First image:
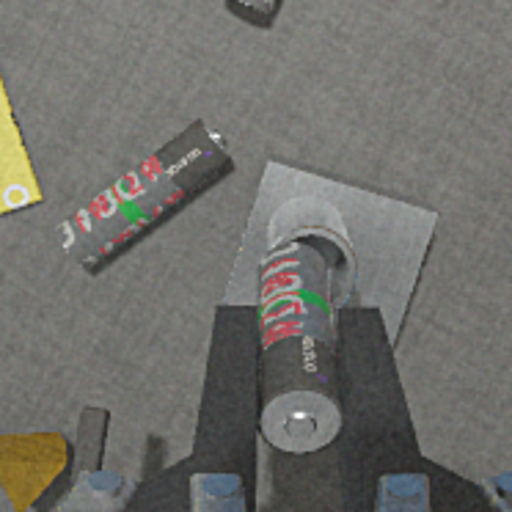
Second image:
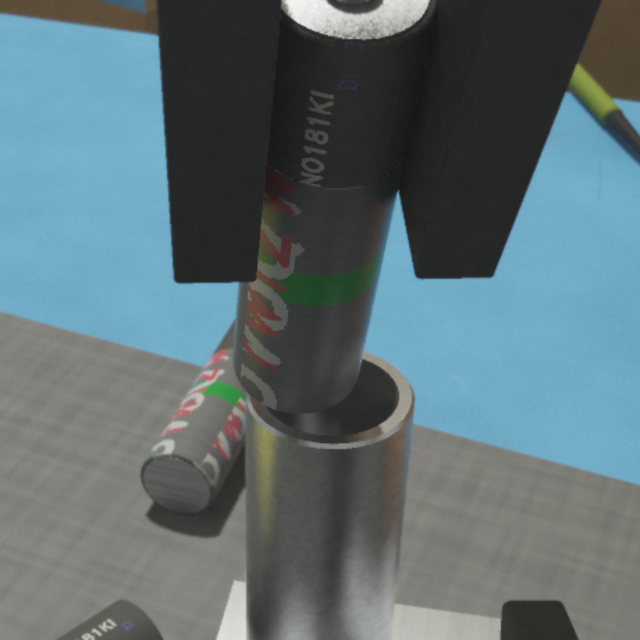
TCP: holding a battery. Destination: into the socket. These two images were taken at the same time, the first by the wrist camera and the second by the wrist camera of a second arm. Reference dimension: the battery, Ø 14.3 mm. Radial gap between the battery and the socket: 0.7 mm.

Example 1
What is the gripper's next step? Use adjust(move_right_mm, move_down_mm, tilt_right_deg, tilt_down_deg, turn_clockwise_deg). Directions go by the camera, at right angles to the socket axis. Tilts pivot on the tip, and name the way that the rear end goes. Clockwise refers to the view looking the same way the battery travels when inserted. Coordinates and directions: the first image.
adjust(4.0, 0.6, -1, -18, 0)
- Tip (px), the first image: (292,272)
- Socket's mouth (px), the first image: (311,271)
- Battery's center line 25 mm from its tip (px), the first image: (295,339)
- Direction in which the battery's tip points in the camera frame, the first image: [0.03, -0.30, 0.95]
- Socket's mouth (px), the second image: (330,392)
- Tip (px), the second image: (296,363)
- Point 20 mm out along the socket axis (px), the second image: (337,239)
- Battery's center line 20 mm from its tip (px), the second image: (313,242)
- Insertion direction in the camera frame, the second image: [-0.02, 0.79, 0.61]
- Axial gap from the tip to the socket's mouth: 0.004 m
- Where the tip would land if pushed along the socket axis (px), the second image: (295,391)
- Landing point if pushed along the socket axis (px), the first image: (292,268)
